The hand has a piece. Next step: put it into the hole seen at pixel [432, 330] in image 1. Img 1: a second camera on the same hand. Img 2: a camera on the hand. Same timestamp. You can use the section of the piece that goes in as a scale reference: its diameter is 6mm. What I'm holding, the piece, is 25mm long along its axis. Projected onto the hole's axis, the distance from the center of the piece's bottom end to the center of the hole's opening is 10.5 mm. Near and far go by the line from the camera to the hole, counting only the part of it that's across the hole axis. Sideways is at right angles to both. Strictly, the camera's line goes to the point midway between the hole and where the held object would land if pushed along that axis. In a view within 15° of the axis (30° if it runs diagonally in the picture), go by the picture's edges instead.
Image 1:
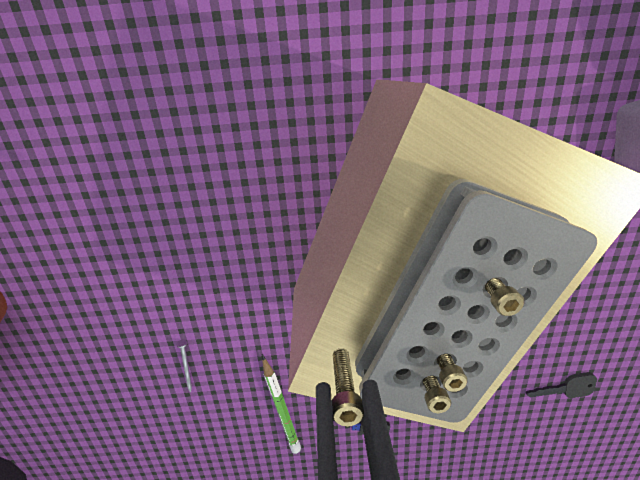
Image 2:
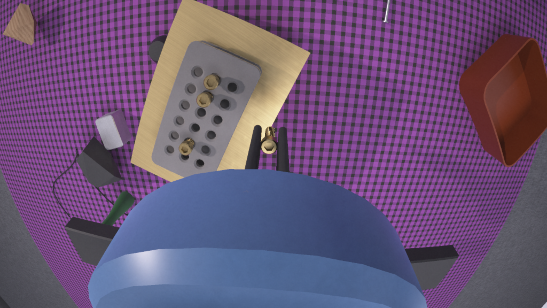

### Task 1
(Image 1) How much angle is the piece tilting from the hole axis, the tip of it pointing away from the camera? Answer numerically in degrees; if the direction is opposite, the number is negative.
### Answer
0.6
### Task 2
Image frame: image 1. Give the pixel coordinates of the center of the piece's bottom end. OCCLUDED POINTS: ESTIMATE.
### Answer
(340, 354)
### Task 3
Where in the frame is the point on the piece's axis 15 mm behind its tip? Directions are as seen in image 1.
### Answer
(344, 388)
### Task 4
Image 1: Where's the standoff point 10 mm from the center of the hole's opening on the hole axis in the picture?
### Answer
(441, 349)
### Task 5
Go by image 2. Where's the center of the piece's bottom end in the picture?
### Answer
(270, 130)
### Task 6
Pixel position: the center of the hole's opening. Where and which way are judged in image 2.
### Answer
(217, 120)
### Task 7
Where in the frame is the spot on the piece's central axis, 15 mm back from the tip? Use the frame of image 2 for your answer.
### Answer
(269, 139)
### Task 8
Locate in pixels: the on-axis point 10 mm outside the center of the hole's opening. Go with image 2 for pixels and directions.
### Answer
(214, 125)
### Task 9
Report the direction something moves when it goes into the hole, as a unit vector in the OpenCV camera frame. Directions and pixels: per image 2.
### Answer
[0.02, -0.43, 0.90]
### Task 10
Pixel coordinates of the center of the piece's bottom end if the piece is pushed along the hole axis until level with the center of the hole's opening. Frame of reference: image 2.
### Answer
(270, 125)
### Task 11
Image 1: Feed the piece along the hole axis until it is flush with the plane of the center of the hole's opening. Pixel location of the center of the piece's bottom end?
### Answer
(338, 334)
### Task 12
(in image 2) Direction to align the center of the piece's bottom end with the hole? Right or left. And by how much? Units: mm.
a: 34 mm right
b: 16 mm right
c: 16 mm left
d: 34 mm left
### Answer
d
